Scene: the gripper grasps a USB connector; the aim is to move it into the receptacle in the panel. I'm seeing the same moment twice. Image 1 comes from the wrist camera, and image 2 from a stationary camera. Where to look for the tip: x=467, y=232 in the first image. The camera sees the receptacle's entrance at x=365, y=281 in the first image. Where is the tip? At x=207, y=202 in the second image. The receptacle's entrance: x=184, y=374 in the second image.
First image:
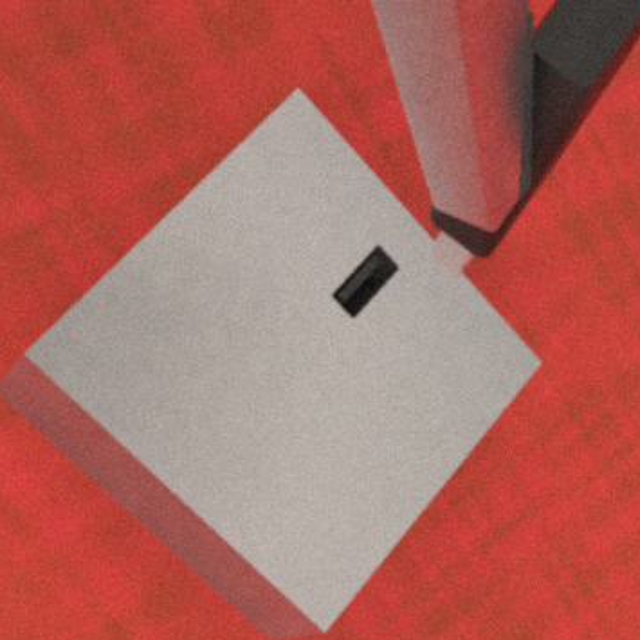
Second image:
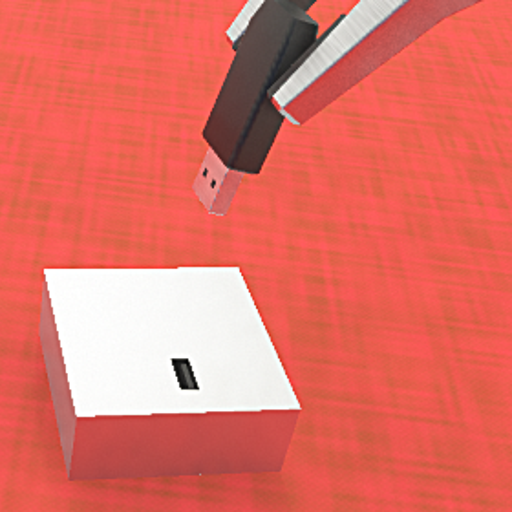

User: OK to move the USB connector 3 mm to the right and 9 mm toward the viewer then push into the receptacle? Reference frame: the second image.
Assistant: Not yet. Tilt the USB connector's back end 12° to the left and 9° toward the viewer, pivoting on its tip. Twist it 5° clockwise, as seen from its back end. Then make that move, and slide it straight in.
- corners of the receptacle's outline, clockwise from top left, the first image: x=378, y=243, x=400, y=268, x=353, y=320, x=330, y=295
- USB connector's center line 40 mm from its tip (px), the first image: x=576, y=47
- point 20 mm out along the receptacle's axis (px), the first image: x=426, y=242
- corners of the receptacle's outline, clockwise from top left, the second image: x=170, y=358, x=188, y=358, x=200, y=390, x=180, y=390
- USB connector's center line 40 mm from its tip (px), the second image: x=283, y=33
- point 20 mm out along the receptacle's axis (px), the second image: x=198, y=310
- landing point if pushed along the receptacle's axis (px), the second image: x=177, y=349
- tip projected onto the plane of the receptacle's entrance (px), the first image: x=326, y=321
